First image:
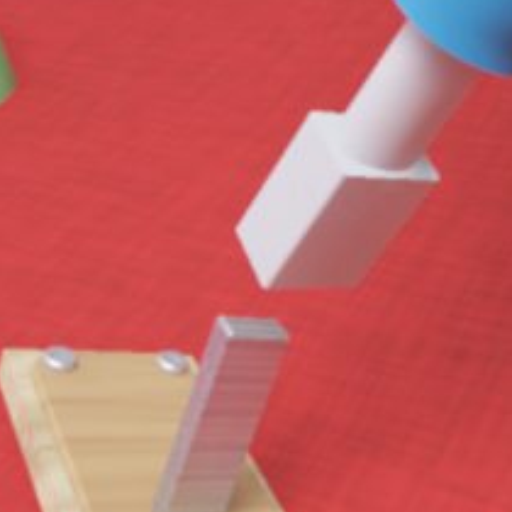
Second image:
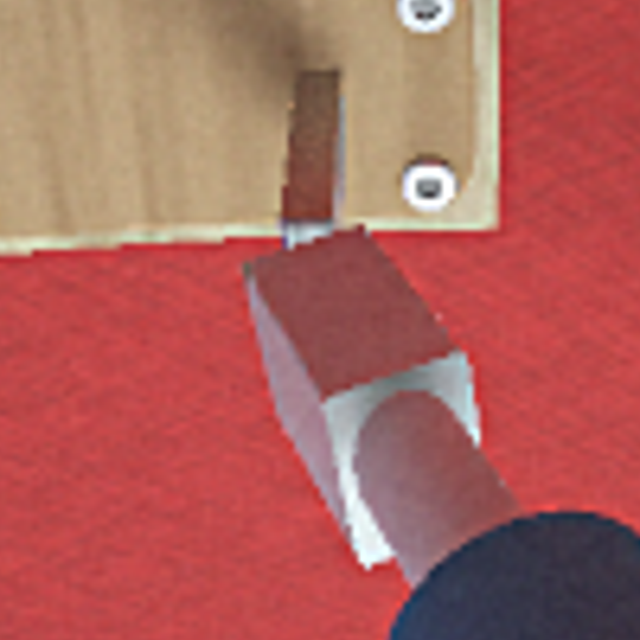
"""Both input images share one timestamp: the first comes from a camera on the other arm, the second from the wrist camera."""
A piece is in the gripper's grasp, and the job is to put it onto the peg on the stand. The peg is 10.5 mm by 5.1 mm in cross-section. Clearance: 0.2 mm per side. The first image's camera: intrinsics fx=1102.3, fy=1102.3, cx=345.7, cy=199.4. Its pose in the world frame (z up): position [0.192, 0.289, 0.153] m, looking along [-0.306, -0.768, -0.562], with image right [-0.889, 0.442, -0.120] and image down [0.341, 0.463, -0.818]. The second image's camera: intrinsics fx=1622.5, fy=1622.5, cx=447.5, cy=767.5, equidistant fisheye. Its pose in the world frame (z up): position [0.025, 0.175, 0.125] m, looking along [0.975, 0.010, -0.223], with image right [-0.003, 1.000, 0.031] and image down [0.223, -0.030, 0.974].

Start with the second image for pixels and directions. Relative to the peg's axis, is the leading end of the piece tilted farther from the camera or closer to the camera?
farther
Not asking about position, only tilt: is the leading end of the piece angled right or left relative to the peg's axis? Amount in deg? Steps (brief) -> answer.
Leading end at (319, 321)
30 mm back along its center line: (441, 509)
If it were straight, that would be at (306, 534)
The difference has a component of 133.7 px right
At about 13.47 px/mm, that's 133.7 / 13.47 = 9.9 mm
Its tail end leans asin(9.9 / 30) = 19° that way, so its leading end points left
Final answer: left, 19°
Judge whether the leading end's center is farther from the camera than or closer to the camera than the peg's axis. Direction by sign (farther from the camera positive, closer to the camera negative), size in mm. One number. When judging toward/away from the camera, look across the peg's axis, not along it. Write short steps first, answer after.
The second image: leading end at (319, 321), peg at (308, 268)
The first image: leading end at (296, 258), peg at (254, 325)
Let g be the gap along the axis, d the offset away from the second image's camera, and s the offset to the right in the second image
s ≈ 1.3 mm
In the second image it looks 4.6 mm out along the axis: 0.5 g + 0.87 d - 0.01 s = 4.6
In the first image it looks 11.2 mm out along the axis: 0.89 g - 0.2 d - 0.42 s = 11.2
Solving: g = 12.7 mm, d = -2.0 mm
Final answer: -2.0
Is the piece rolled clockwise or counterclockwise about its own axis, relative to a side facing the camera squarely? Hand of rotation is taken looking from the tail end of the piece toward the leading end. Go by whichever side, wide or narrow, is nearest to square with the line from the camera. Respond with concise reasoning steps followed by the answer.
Across its leading end, its midline runs from (258, 342) to (380, 301)
Square to the camera, that would run from (264, 356) to (374, 286)
So it's rolled about 17° clockwise
Final answer: clockwise
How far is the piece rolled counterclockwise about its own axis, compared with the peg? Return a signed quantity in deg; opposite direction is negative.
7
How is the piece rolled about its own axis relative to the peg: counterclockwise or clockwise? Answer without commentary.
counterclockwise
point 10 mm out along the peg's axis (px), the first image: (275, 268)
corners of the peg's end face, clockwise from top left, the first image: (219, 315), (277, 318), (290, 335), (230, 332)
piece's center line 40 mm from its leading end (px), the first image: (440, 54)
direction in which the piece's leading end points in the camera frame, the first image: [-0.48, 0.67, 0.57]
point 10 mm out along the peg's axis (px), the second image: (304, 323)
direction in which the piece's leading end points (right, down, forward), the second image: [-0.36, -0.67, 0.65]
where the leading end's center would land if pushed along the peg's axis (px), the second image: (324, 251)
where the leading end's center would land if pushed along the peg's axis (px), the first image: (269, 331)
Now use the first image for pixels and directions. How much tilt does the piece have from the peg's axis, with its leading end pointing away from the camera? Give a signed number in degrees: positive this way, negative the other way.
16
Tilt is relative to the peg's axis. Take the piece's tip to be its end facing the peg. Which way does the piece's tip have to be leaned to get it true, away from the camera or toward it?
Toward
